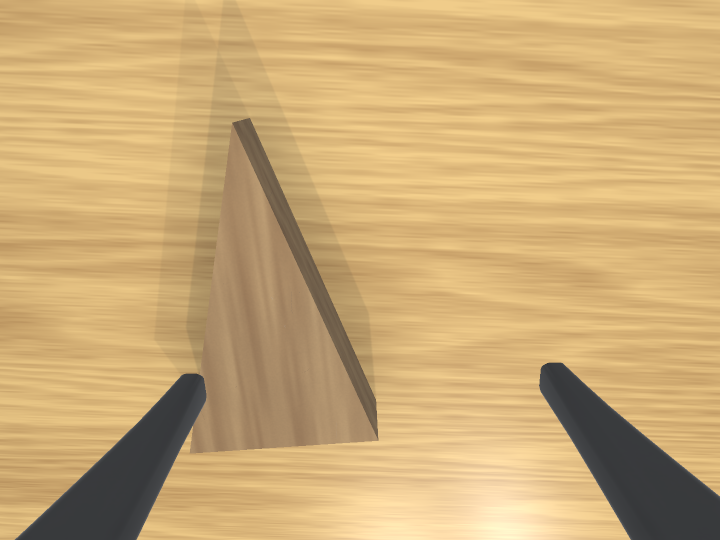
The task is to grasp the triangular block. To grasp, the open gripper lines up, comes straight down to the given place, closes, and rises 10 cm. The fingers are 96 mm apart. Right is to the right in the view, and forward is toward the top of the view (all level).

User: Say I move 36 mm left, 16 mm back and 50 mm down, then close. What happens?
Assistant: It's held firmly, and lifts cleanly.
